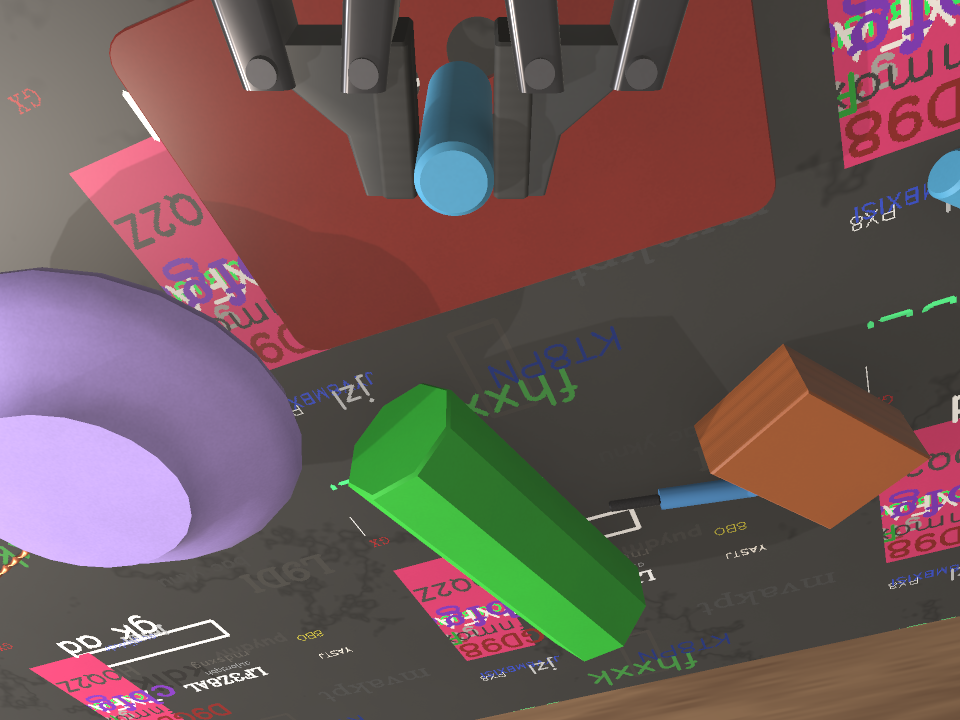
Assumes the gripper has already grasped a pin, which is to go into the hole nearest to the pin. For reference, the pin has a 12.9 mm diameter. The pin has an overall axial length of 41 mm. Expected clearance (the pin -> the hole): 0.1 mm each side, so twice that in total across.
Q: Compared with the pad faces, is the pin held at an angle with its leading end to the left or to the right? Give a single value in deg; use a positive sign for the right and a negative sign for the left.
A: 0
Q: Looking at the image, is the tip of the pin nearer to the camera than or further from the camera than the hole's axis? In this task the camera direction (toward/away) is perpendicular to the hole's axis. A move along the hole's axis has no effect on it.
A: Further
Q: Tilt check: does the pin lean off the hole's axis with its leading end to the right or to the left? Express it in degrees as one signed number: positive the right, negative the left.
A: 1
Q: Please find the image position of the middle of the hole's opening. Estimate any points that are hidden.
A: (477, 49)
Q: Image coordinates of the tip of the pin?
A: (459, 92)
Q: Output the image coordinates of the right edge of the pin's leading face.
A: (486, 92)
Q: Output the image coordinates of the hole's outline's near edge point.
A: (477, 16)
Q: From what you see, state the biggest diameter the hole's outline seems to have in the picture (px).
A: 65
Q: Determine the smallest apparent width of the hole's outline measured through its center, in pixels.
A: 62
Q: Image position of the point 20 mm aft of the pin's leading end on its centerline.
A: (457, 131)
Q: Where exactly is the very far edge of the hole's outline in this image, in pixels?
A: (477, 81)
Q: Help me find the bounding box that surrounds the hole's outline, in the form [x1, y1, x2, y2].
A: [446, 16, 508, 81]
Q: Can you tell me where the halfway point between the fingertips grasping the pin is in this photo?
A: (456, 181)
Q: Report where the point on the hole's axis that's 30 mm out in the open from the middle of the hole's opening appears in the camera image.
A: (480, 100)
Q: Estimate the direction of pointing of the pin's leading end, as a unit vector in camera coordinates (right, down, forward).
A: [0.00, -0.63, 0.77]
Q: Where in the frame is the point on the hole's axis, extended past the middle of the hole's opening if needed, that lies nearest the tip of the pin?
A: (478, 70)
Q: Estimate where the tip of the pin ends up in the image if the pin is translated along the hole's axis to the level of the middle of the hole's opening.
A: (460, 70)
